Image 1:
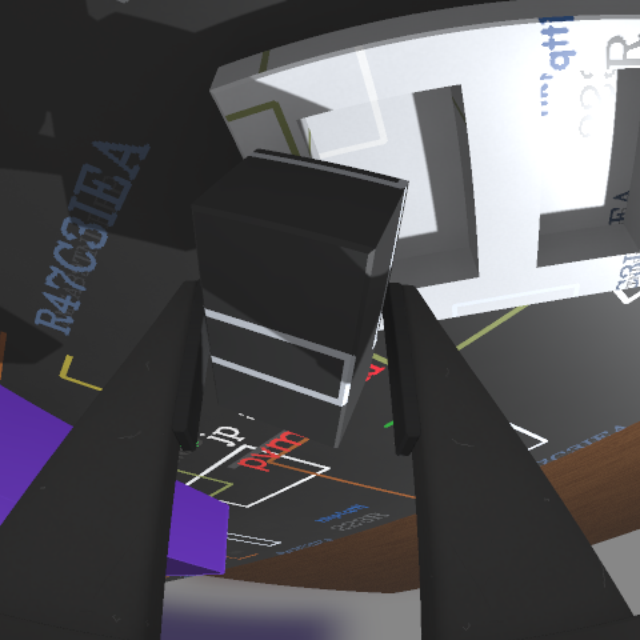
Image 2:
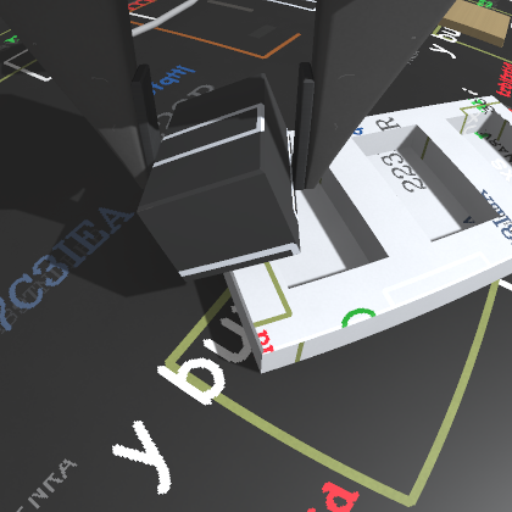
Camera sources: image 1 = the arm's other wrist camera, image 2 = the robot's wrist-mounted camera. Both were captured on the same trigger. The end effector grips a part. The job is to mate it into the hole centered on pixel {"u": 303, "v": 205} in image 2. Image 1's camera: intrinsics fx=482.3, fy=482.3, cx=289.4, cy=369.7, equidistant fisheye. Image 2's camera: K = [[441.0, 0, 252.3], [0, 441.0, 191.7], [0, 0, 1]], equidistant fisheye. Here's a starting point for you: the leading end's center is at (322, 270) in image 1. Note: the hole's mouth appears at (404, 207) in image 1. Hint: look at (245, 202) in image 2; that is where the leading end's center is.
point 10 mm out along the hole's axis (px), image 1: (411, 239)
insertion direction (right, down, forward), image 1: [0.02, -0.84, 0.54]
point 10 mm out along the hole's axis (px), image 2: (306, 180)
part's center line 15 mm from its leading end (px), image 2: (223, 156)
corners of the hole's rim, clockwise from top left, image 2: (229, 162), (313, 145), (389, 256), (288, 288)
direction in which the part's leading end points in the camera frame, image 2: [0.36, 0.75, 0.56]
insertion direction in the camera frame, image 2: [-0.01, 0.71, 0.70]
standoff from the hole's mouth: 10.5 mm
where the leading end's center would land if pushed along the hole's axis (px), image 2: (246, 228)
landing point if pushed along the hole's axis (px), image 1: (321, 236)

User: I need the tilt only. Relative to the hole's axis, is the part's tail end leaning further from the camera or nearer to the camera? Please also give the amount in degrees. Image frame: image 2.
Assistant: 6.0° further

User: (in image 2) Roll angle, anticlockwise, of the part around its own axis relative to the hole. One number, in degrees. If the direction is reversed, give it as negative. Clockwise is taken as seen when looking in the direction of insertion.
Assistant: -18.8

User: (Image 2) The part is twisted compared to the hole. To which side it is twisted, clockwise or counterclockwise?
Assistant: Clockwise

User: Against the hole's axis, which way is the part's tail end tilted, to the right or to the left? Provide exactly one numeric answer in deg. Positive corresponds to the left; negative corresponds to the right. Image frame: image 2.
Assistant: 22.2

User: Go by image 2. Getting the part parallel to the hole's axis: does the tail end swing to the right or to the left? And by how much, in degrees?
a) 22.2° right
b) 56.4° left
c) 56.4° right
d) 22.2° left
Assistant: a

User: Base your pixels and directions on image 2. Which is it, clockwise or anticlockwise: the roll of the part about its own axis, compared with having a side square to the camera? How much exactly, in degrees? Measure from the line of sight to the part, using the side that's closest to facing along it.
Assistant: 18.2° clockwise

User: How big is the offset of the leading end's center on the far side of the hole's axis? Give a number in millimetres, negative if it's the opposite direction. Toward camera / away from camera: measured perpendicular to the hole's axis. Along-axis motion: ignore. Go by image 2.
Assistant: -10.2

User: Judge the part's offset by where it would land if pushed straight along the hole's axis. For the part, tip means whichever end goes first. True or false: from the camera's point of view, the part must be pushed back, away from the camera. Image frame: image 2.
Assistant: True
